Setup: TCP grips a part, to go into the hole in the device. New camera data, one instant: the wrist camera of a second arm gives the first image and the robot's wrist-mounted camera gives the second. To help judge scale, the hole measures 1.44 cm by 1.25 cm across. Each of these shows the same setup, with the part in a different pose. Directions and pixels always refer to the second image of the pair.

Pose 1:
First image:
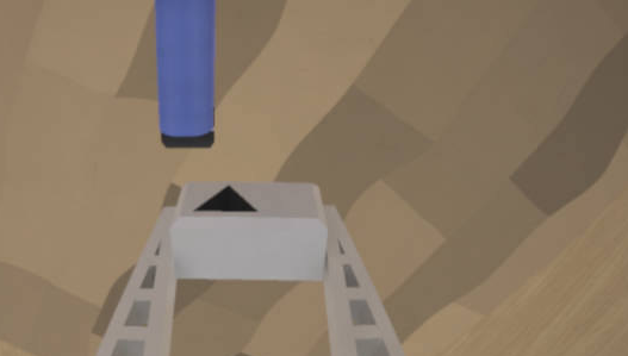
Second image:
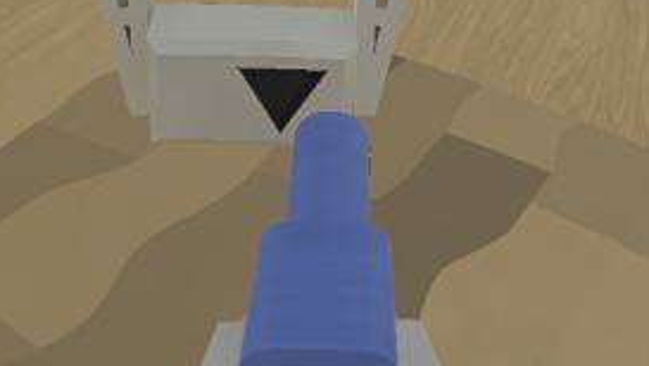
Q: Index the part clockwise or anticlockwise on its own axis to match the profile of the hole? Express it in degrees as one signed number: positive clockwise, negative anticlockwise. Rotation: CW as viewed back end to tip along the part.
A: 4
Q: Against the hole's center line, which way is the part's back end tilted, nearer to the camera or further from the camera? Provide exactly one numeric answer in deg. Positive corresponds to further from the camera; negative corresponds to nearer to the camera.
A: 0
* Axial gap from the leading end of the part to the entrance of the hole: 13.1 mm

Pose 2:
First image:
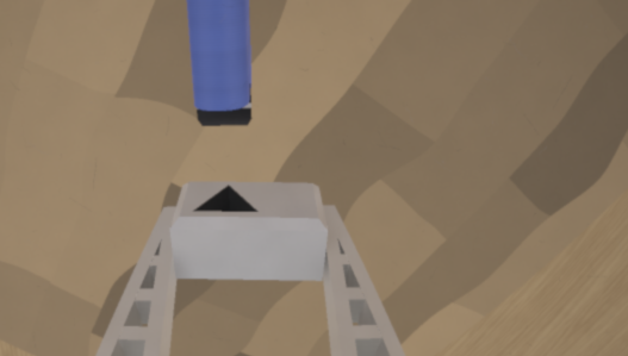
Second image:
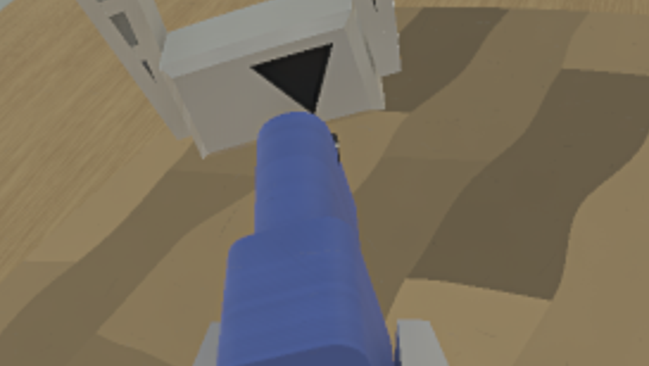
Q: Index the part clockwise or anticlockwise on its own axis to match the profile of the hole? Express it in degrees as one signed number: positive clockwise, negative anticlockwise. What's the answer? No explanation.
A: -1
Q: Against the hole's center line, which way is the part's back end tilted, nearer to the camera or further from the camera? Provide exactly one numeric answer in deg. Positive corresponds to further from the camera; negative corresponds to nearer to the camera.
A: 0
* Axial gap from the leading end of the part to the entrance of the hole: 18.0 mm

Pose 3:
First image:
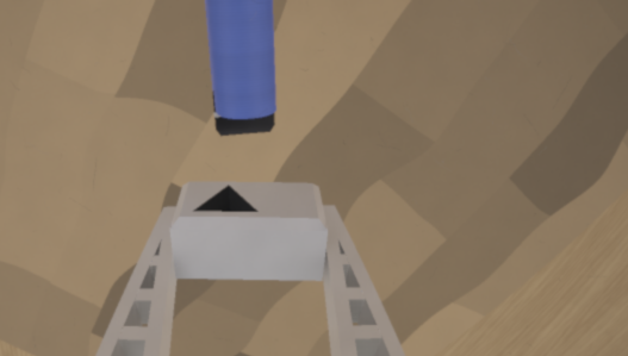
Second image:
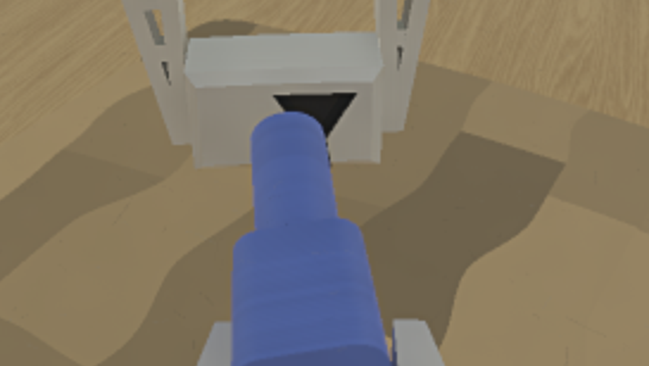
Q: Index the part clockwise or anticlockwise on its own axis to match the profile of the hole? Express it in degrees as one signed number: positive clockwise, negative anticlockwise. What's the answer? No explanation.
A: 8
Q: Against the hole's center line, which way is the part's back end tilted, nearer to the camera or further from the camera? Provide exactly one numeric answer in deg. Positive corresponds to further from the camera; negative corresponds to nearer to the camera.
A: 0
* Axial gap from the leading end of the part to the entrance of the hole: 19.6 mm
